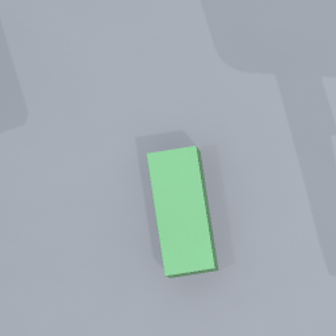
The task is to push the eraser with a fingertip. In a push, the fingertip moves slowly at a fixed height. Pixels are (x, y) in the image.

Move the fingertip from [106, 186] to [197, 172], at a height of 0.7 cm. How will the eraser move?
It slides, and turns clockwise by about 45° (seen from above).
